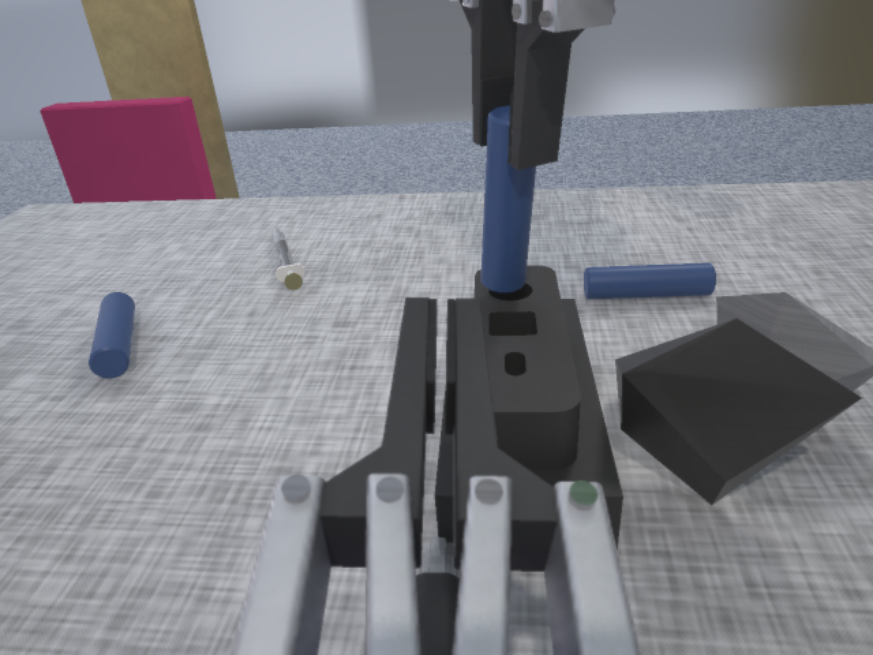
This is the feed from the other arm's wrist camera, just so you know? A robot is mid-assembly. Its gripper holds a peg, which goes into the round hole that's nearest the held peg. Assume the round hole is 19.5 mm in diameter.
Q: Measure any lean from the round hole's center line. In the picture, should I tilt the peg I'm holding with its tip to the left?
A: No
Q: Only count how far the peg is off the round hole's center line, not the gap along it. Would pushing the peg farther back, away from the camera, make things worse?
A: No
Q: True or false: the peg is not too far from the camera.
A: True
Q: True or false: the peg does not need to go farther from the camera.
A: False
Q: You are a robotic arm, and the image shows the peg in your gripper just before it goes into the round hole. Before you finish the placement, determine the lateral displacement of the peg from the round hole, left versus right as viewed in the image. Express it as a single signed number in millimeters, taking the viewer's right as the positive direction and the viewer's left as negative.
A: -3.3 mm
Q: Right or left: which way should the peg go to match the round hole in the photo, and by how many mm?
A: Right, 3.3 mm
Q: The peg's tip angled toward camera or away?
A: away
